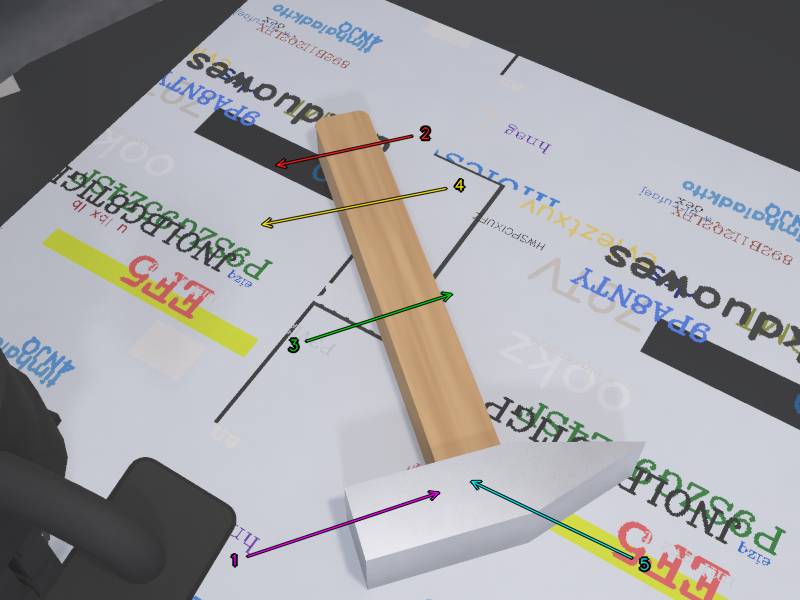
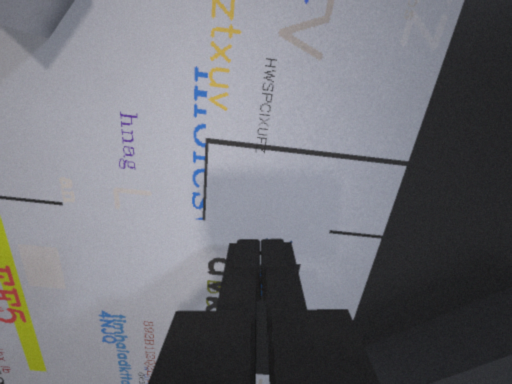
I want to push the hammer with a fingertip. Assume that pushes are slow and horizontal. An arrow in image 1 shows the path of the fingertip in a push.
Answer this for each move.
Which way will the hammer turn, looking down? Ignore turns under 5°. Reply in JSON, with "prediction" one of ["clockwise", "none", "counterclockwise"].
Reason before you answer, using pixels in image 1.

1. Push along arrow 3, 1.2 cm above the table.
Center of mass: [464, 480]
Path: [306, 341] to [451, 294]
Looking along the push, its line passes 8.8 cm left of the center of mass.
Pushing on the left turns it clockwise.
Answer: {"prediction": "clockwise"}
